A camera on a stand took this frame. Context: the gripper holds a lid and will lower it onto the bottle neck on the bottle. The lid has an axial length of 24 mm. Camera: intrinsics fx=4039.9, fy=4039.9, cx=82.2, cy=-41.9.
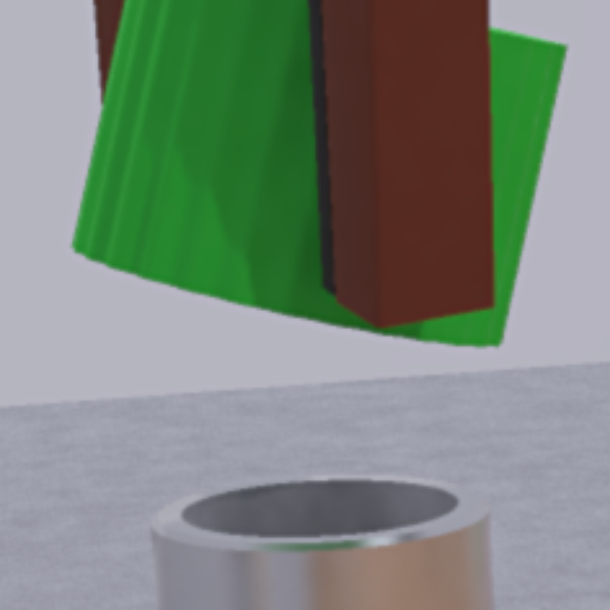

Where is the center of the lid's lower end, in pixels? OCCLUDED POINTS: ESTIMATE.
(286, 295)
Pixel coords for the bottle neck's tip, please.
(319, 507)
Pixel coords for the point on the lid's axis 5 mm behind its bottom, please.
(299, 233)
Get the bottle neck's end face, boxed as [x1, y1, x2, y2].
[158, 475, 482, 542]
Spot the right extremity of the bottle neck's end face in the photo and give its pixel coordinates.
(482, 499)
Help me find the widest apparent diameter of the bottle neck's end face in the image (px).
324
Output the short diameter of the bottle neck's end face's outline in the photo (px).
66
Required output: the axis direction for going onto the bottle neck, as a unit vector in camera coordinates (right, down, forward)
[0.06, 1.00, 0.06]
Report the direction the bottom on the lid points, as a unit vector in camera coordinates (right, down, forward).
[-0.21, 0.98, 0.02]
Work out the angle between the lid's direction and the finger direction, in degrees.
20
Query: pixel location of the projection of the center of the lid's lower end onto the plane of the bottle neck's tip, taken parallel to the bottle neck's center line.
(298, 513)
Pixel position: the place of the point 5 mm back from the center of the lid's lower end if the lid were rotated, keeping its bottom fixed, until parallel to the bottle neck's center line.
(282, 232)
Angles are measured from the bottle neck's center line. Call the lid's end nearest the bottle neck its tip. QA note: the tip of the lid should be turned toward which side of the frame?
Right
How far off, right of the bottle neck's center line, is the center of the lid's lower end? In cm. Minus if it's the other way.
-0.17
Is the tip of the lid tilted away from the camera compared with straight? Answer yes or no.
no
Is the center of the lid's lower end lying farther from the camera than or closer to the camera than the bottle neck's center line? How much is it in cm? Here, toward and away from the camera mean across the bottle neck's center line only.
0.17 cm closer
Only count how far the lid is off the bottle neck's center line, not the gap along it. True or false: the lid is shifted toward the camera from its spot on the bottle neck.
True
